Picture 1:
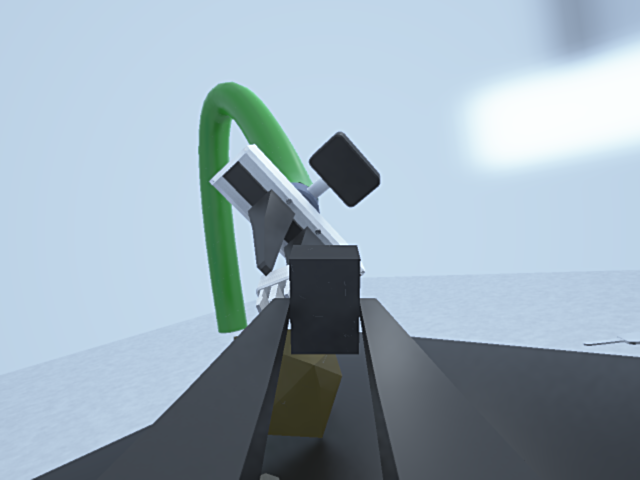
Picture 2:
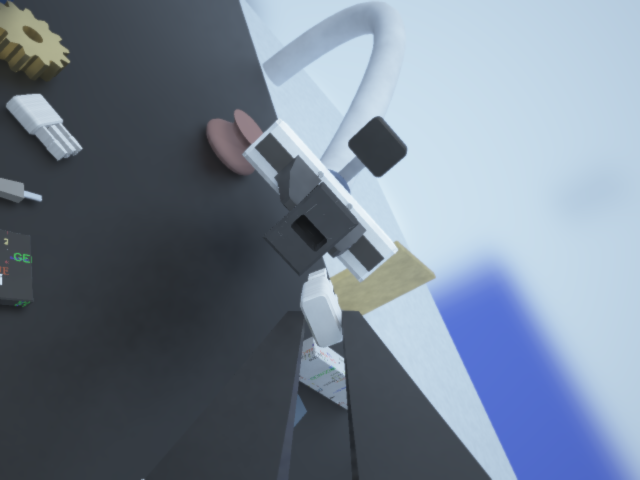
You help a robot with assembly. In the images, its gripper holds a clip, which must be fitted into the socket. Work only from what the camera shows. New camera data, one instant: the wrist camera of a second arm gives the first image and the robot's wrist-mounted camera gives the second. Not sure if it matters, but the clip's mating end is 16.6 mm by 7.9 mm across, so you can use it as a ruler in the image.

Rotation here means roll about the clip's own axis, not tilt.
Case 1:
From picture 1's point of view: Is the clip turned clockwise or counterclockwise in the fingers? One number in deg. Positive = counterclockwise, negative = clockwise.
-21
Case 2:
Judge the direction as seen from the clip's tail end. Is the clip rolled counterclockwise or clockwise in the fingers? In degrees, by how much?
21 degrees counterclockwise
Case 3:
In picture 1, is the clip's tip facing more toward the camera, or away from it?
toward
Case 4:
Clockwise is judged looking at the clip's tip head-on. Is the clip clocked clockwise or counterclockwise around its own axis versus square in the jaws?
clockwise
